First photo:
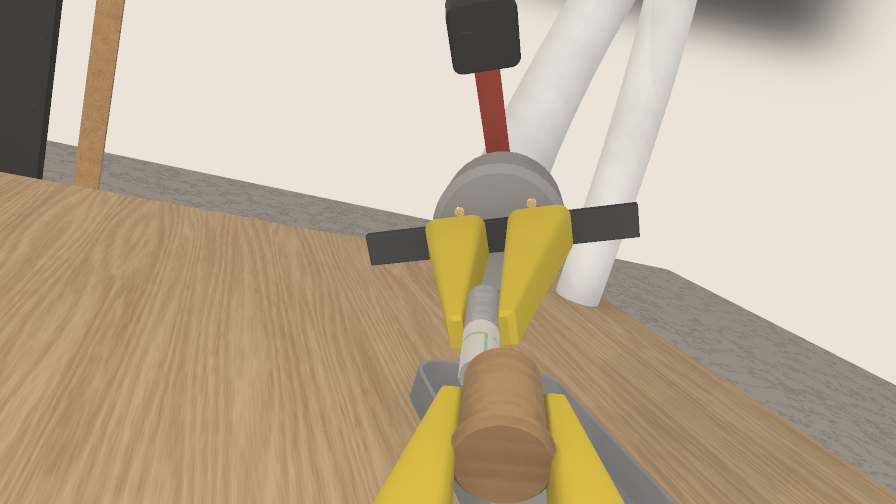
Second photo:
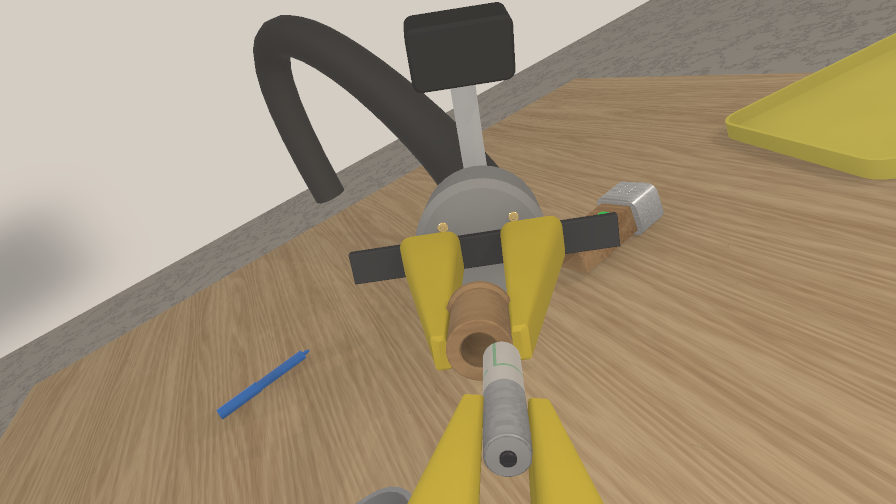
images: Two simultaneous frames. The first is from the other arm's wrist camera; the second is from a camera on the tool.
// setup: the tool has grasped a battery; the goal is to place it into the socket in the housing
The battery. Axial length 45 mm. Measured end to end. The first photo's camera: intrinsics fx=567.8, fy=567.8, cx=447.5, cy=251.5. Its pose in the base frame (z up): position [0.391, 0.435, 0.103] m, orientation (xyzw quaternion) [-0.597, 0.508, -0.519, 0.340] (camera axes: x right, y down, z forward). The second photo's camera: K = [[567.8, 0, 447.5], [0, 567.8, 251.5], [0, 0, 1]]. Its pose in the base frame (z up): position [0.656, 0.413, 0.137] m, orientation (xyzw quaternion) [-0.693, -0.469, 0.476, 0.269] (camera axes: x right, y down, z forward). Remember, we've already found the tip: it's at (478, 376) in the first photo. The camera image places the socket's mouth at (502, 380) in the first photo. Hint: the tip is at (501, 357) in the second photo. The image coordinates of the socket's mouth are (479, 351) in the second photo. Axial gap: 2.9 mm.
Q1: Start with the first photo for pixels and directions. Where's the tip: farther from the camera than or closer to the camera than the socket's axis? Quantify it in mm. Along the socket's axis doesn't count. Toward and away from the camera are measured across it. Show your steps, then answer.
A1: The first photo: tip at (478, 376), socket at (502, 380)
The second photo: tip at (501, 357), socket at (479, 351)
Let g be the gap along the axis, d the offset away from the first photo's camera, and s the offset to the right in the first photo
s ≈ -6.1 mm
In the first photo it looks 0.7 mm out along the axis: 0.58 g - 0.82 d - 0.03 s = 0.7
In the second photo it looks 1.8 mm out along the axis: 0.45 g + 0.88 d + 0.13 s = 1.8
Solving: g = 2.9 mm, d = 1.4 mm
Answer: Farther, 1.4 mm
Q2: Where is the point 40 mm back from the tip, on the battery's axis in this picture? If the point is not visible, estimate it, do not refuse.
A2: (483, 304)
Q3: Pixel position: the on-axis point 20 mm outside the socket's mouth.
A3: (502, 338)
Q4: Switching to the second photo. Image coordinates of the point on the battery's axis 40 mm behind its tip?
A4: (507, 445)
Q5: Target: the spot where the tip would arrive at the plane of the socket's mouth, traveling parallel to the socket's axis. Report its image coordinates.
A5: (501, 353)
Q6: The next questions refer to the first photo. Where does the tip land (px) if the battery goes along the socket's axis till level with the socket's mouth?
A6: (477, 383)
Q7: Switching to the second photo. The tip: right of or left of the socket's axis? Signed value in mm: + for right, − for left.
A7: +6.2
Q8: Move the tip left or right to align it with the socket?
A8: Left
